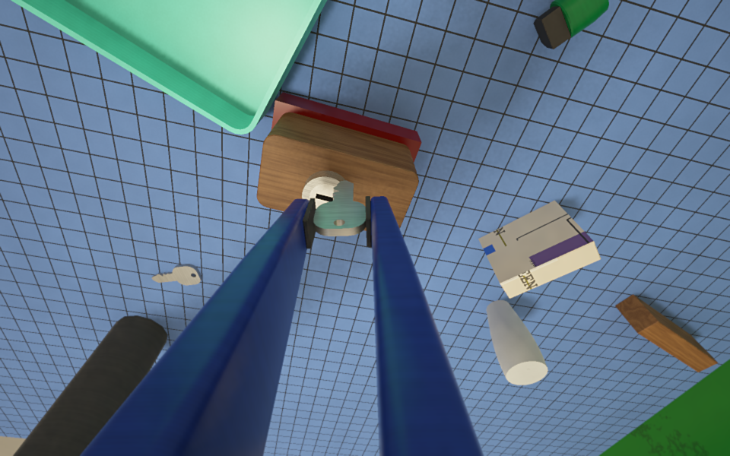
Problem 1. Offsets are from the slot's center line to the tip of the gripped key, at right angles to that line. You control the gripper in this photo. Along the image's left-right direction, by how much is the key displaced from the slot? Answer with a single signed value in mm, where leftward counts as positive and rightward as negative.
-7.0 mm

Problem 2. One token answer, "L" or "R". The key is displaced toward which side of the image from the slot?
R

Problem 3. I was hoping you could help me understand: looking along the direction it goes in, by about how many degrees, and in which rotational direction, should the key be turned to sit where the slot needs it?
18° clockwise

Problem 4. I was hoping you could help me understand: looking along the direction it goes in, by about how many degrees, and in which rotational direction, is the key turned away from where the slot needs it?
18° counterclockwise

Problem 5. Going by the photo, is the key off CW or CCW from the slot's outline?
It's off 18° CCW.

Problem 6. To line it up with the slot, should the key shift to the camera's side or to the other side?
the other side

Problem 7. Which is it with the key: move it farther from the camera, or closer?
Move it farther from the camera, 11.1 mm.

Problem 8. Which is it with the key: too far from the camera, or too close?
Too close to the camera, 11.1 mm.
